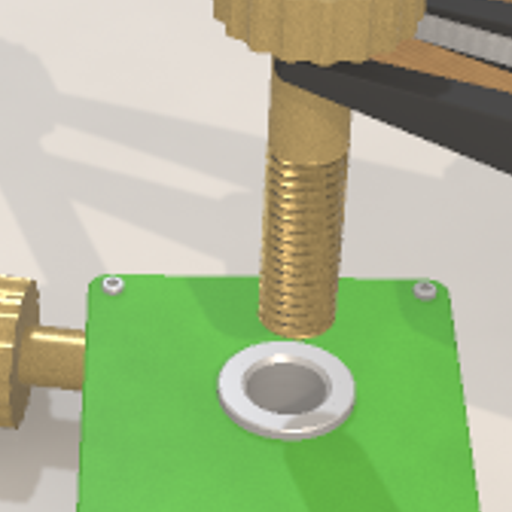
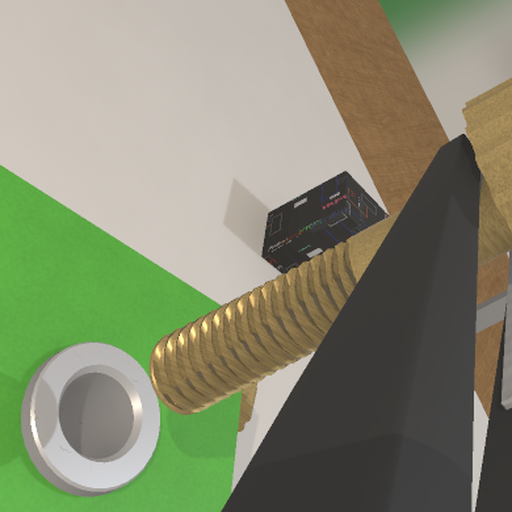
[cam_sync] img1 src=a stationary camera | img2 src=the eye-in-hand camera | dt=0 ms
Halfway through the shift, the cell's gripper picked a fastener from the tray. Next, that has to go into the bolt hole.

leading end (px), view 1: [296, 316]
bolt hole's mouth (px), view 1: [286, 384]
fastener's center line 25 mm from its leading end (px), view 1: [303, 217]
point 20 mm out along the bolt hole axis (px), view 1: [291, 309]
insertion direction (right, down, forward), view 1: [0.01, 0.78, 0.62]
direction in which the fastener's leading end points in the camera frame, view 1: [0.01, 0.78, 0.62]
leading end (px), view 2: [180, 374]
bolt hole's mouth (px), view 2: [103, 411]
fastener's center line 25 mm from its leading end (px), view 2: [291, 316]
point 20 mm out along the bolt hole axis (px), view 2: [188, 366]
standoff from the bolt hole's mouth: 19 mm
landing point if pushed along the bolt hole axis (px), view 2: [100, 416]
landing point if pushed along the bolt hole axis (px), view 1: [292, 385]
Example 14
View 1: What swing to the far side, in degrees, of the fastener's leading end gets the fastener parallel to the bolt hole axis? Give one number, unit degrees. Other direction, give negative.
0
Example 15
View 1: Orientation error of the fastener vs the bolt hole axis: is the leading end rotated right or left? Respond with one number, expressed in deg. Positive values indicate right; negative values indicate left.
0
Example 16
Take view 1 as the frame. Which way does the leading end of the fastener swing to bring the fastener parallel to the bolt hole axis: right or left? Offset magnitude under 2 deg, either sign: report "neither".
neither
